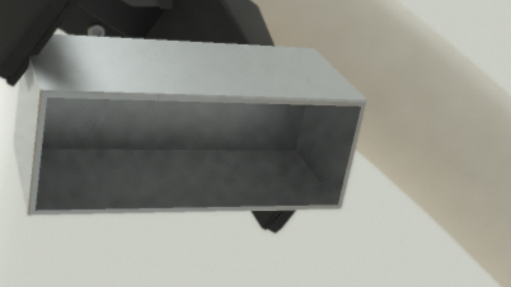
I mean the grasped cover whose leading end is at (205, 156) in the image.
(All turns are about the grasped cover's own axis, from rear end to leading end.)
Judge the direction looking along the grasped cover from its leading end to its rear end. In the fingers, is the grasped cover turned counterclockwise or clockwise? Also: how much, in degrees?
counterclockwise, 30°
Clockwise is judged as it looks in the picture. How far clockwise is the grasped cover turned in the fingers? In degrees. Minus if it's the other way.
-30
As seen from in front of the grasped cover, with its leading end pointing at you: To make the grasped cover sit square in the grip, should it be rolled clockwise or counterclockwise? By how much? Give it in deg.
clockwise, 30°
